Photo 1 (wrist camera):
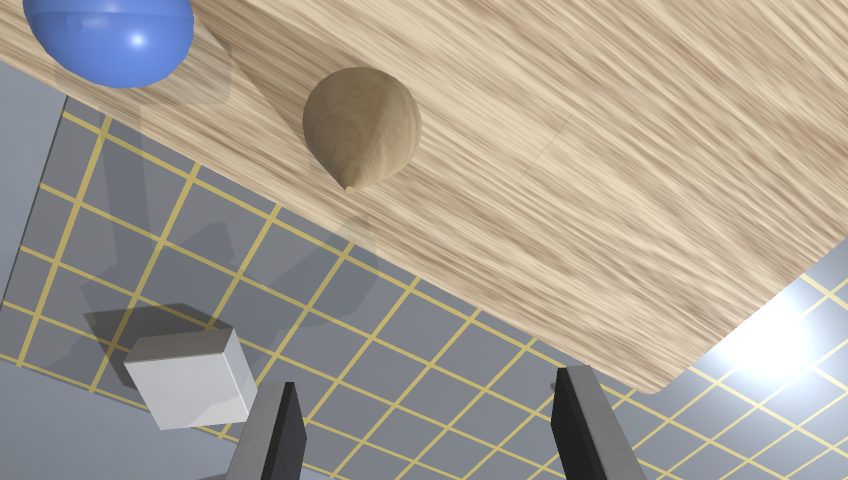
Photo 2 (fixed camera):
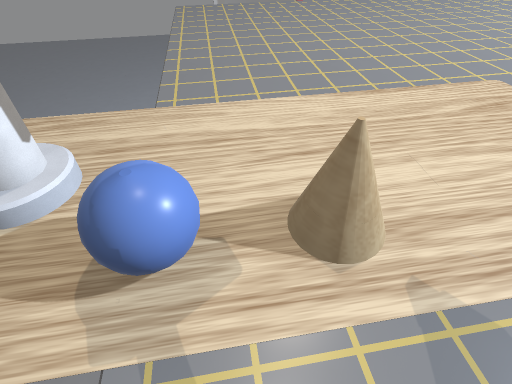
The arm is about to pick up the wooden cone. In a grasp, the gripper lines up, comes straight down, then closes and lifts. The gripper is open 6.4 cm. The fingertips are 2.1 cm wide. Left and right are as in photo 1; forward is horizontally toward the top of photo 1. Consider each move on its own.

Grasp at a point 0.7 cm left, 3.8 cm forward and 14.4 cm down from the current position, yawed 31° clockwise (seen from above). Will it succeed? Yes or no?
No

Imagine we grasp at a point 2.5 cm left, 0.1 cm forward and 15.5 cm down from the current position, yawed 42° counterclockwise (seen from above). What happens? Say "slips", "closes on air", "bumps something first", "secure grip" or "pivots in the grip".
secure grip

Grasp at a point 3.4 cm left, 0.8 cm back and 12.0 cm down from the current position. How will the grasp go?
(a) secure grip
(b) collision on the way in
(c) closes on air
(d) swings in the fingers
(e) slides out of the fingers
c

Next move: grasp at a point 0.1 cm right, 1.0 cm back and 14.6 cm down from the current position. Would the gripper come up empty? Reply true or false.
true

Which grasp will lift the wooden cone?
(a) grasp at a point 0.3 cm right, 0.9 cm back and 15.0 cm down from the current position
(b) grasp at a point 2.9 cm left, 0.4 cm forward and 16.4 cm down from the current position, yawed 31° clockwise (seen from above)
(b)

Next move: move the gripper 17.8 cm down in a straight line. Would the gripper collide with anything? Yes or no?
Yes

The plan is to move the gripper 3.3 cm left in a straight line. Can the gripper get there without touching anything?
Yes.
